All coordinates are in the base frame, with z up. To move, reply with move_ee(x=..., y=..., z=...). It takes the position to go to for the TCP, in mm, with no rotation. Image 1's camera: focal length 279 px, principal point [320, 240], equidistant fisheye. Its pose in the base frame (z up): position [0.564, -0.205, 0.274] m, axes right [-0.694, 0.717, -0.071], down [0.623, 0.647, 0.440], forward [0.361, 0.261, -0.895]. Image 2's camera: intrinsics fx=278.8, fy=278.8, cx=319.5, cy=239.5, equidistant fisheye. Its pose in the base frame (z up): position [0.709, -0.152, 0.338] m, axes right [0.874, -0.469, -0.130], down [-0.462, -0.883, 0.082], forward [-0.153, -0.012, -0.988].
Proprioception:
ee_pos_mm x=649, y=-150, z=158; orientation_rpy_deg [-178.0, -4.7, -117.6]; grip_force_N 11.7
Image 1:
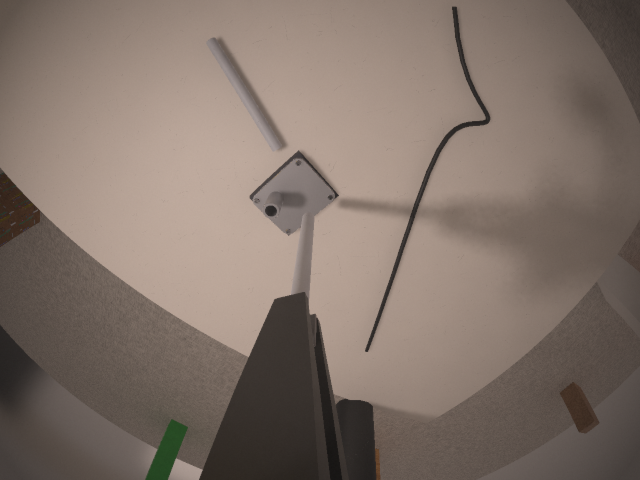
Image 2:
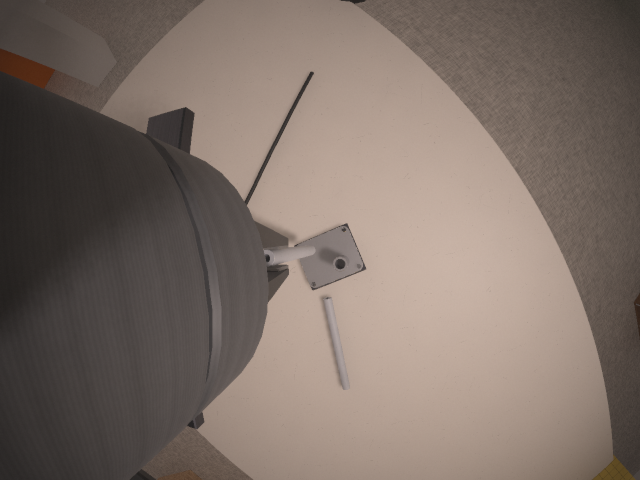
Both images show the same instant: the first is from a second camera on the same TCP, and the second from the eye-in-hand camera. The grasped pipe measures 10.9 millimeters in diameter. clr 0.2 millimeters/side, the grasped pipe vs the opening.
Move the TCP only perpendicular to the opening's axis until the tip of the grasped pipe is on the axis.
move_ee(x=670, y=-178, z=160)

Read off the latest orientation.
[-178.0, -4.7, -117.6]
